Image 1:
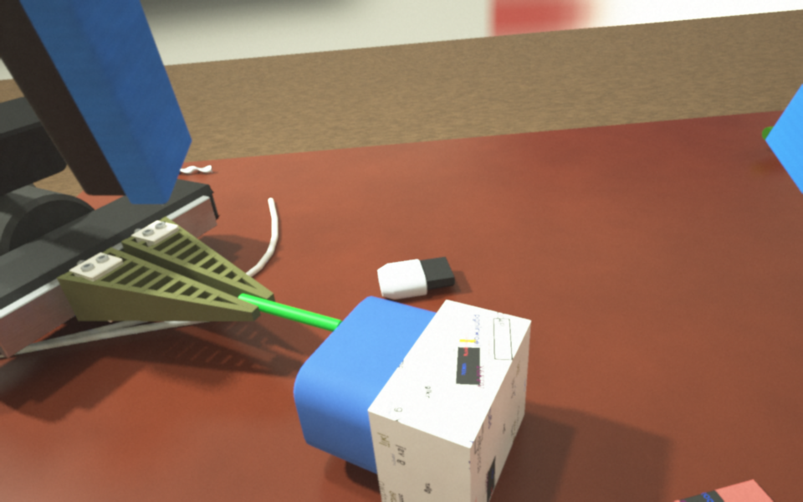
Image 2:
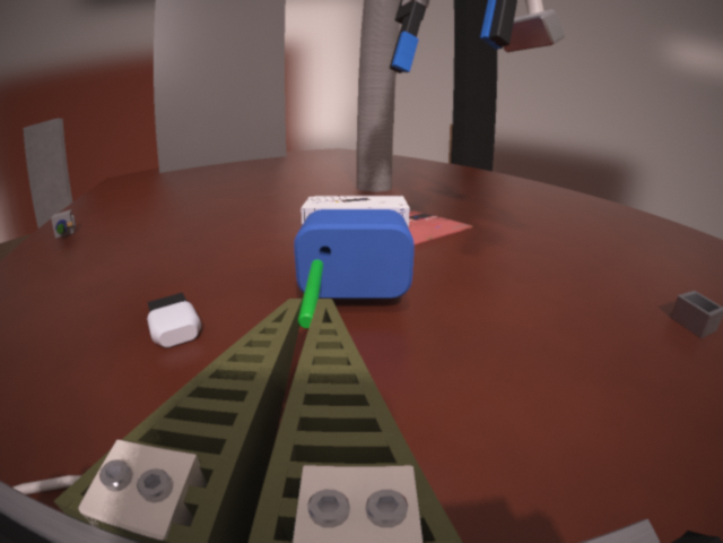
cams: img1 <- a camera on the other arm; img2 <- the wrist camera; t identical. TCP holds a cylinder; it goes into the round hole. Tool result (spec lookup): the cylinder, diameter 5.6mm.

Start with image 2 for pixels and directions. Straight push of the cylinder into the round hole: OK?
No. Swing the cylinder's back end 2.1° left and 2.4° to the far side, pivoting on its tip. Shift the cylinder 1.7 mm right and 3.5 mm to the near side. Then guide it straight in.

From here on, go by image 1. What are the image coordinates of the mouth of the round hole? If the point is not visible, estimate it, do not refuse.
[356, 331]

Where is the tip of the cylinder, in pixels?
[341, 327]

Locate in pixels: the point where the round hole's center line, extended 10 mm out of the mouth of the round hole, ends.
[336, 325]

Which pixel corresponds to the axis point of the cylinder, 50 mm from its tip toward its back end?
[246, 300]

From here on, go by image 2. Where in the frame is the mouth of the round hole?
[325, 251]

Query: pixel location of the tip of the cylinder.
[317, 264]

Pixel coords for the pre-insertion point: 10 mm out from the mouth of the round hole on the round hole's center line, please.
[322, 259]

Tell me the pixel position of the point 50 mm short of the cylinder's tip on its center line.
[307, 317]

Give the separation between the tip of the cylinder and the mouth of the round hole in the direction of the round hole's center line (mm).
9.7 mm

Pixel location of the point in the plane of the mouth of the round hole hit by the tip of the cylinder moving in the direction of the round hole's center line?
[319, 257]

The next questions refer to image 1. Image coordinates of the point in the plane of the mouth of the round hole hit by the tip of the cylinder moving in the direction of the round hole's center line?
[360, 333]
